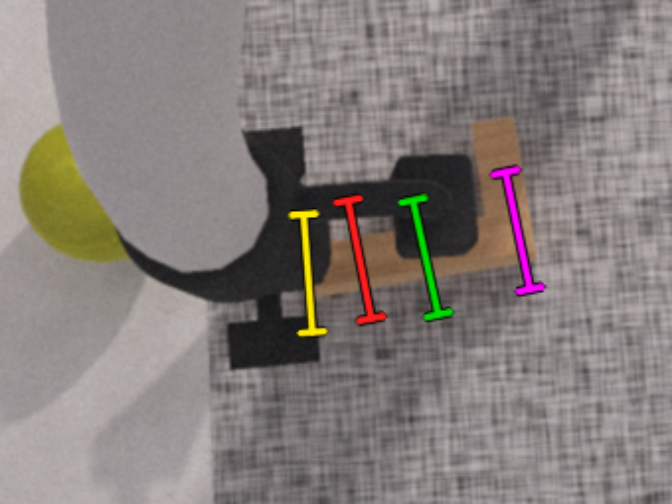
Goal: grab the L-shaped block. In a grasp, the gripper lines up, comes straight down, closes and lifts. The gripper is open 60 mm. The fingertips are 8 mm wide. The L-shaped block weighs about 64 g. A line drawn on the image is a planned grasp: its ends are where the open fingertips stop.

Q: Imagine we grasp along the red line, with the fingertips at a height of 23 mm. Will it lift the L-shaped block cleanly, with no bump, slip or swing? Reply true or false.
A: true
